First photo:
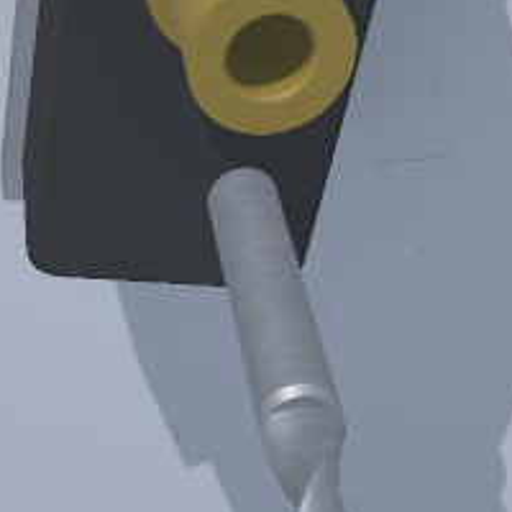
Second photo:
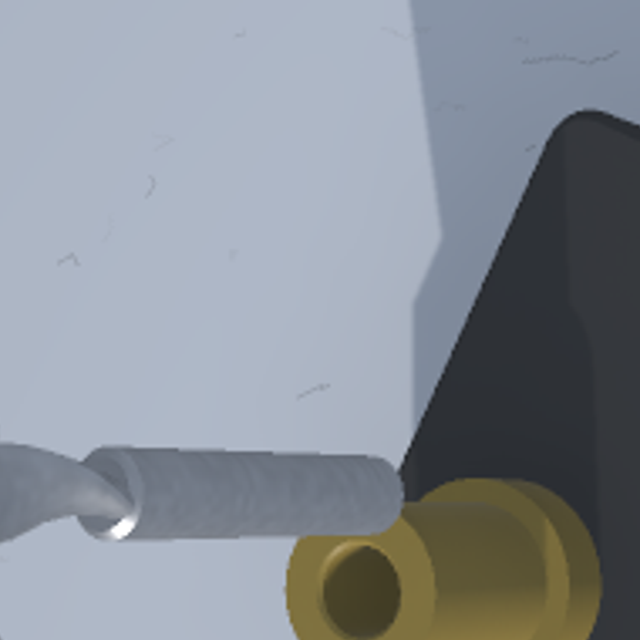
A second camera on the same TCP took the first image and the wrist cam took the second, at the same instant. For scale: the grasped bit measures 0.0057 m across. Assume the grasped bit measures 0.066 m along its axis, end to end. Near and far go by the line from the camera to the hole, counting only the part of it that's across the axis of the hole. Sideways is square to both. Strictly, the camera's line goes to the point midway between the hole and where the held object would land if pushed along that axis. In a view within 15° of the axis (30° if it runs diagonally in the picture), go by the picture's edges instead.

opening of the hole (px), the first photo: [271, 58]
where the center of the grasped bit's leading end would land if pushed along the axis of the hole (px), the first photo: [230, 155]
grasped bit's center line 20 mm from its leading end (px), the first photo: [278, 337]
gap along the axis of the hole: 6.4 mm
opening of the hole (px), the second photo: [358, 591]
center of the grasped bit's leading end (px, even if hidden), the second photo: [374, 495]

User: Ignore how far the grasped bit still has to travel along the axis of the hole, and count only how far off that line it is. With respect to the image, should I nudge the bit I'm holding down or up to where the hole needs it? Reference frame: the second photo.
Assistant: down

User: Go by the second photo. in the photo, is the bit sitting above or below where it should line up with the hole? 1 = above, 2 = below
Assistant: 1

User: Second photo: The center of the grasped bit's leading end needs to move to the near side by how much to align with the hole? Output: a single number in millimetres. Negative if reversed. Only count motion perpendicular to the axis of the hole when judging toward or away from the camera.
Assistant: -6.0
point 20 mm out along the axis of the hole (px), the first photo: [314, 185]
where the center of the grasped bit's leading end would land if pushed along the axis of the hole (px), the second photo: [421, 495]
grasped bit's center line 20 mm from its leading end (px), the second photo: [201, 494]
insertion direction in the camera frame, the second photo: [0.59, 0.01, 0.80]
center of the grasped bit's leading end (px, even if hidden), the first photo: [241, 194]

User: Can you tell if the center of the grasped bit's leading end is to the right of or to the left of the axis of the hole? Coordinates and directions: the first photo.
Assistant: left

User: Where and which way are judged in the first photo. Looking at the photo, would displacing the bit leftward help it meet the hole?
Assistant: No
